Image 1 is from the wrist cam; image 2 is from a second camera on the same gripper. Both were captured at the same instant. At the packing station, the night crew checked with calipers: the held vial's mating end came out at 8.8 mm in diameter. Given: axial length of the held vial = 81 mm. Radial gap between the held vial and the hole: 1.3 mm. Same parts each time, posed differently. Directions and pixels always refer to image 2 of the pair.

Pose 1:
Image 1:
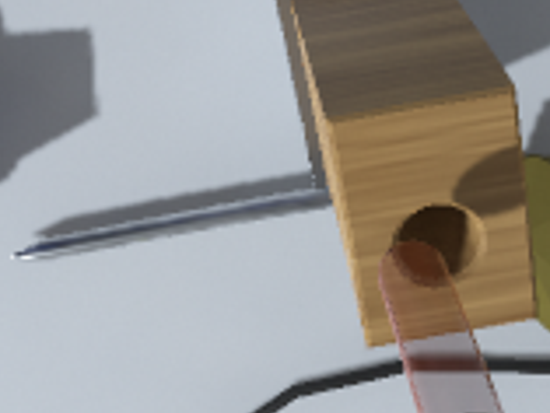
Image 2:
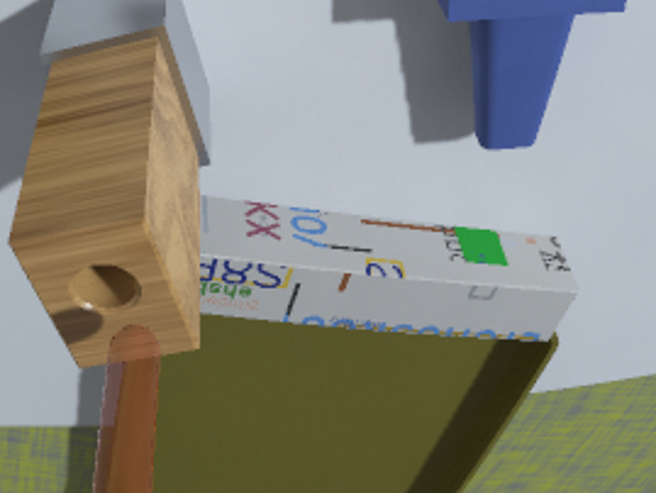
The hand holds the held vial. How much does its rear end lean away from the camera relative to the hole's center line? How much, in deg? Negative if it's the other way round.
-0.3
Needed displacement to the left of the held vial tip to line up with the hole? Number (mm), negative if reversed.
6.1

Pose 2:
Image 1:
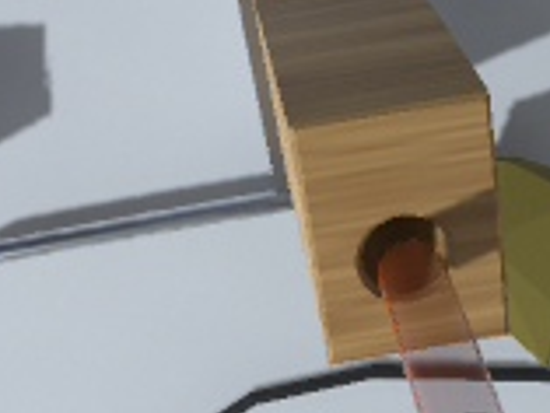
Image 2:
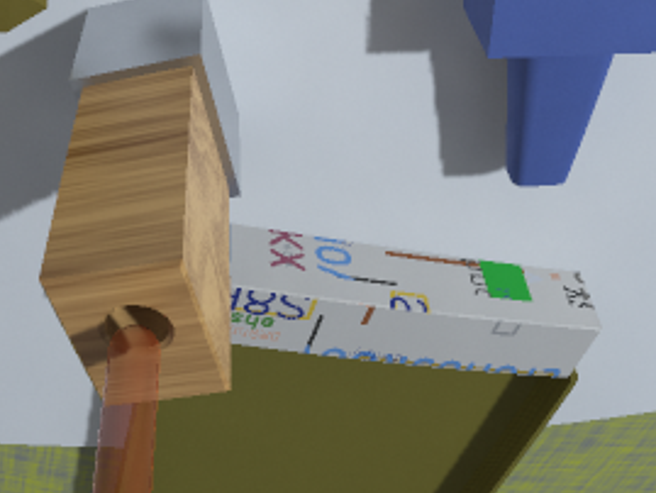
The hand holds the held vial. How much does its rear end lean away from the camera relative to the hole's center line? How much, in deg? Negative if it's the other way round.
0.0
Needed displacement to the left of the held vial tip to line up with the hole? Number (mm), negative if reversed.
0.0

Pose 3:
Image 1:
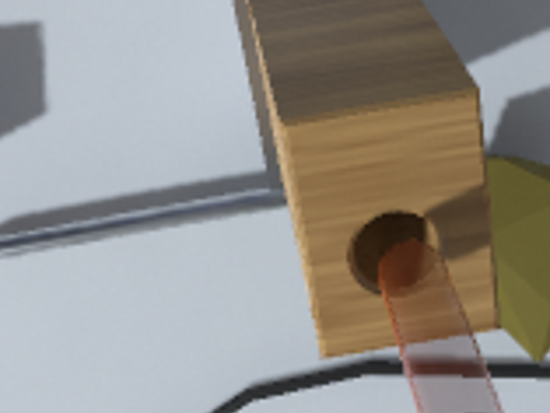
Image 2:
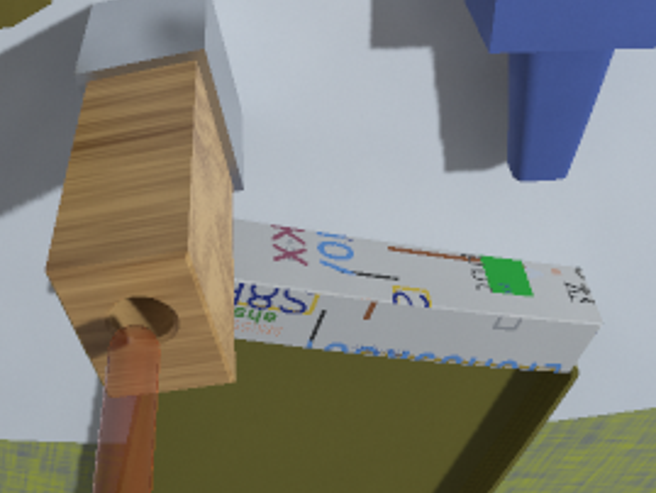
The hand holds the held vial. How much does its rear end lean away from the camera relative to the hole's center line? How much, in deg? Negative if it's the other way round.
0.0
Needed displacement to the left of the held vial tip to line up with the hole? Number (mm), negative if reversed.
-0.8

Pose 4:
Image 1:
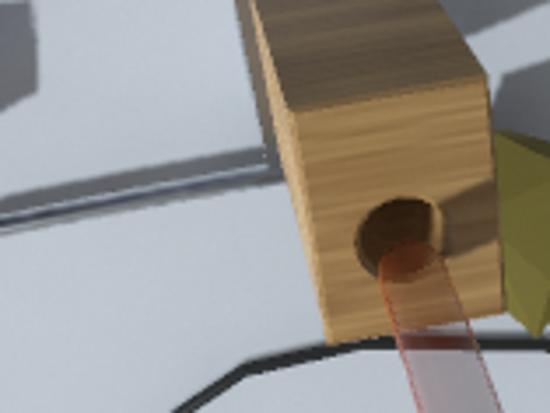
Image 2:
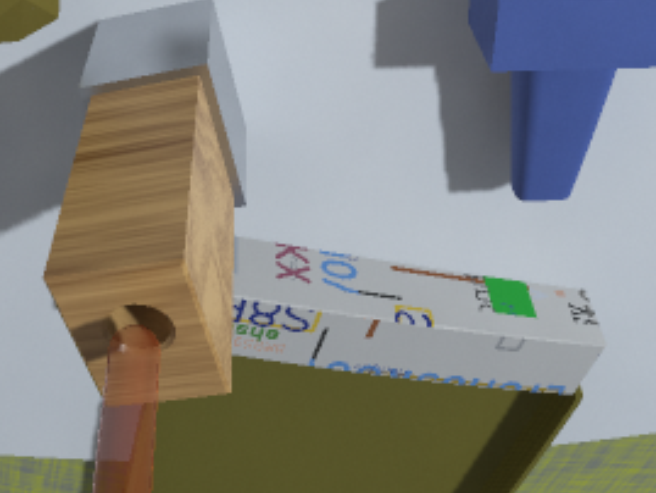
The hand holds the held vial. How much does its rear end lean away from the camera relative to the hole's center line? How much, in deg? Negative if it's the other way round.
1.6
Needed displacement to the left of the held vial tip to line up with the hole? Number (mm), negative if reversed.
-0.3

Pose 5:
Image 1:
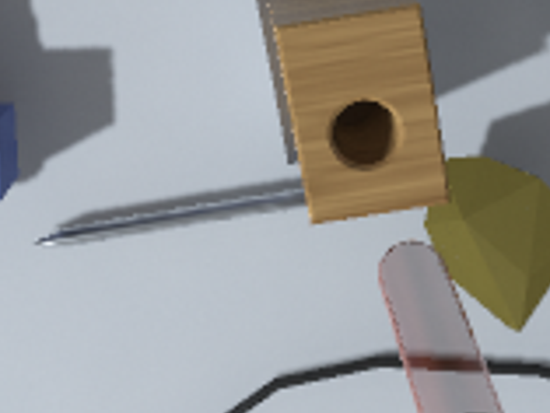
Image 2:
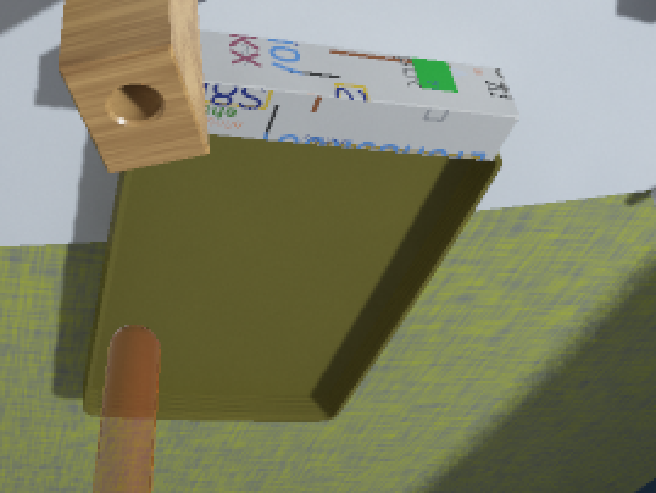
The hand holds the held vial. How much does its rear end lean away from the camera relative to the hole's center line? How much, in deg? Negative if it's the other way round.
-10.8
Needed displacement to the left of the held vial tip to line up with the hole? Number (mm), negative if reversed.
-0.3
